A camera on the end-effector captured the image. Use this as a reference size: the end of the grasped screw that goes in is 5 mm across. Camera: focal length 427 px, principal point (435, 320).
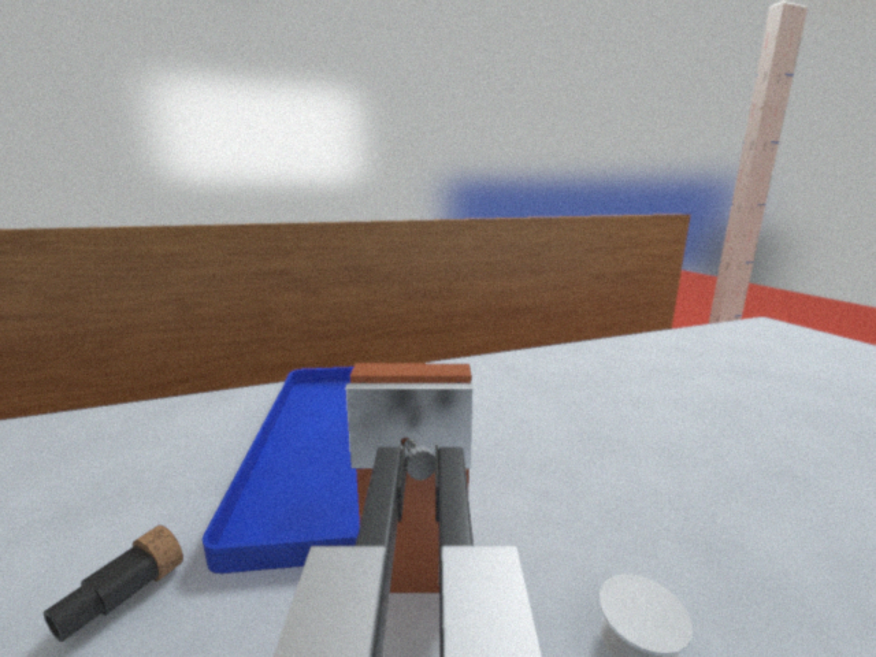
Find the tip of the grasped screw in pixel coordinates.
(410, 443)
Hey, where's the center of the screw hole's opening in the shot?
(405, 443)
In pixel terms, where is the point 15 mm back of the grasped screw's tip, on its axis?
(417, 457)
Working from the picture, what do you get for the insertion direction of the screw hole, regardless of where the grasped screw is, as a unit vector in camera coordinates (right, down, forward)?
[0.00, -0.29, 0.96]
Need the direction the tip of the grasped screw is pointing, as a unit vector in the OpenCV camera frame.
[-0.26, -0.10, 0.96]
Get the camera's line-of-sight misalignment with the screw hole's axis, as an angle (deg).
33
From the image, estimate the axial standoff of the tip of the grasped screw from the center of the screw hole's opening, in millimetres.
6.6
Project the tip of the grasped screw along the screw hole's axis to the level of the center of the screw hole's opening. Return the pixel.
(411, 435)
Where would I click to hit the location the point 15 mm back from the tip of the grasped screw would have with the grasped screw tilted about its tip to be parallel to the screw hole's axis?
(408, 464)
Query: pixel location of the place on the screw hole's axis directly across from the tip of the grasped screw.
(404, 451)
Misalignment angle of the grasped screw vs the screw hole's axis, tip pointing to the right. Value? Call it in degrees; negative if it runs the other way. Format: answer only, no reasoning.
-14
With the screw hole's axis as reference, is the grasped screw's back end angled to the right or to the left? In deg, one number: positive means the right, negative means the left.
14
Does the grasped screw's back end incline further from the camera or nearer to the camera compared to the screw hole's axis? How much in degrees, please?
12° nearer
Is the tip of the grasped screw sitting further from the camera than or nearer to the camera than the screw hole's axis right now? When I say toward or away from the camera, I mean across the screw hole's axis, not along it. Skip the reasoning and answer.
nearer
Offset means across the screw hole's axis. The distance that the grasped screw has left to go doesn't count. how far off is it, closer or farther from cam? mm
closer, 4.4 mm
